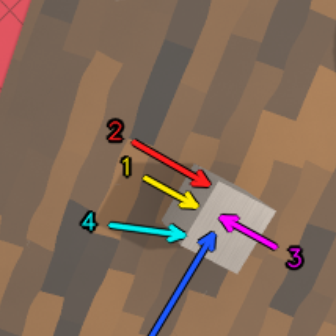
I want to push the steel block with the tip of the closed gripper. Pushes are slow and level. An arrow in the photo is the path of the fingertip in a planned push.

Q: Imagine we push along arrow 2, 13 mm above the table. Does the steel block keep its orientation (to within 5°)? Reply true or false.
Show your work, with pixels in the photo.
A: The push goes from (134, 142) to (207, 184).
In the photo, it goes mostly right.
The center of mass is at (214, 216). Projected to the push's height, it's at (211, 212).
The push's line passes above the center of mass.
Pushing right, above the center of mass, turns it clockwise.
Answer: false
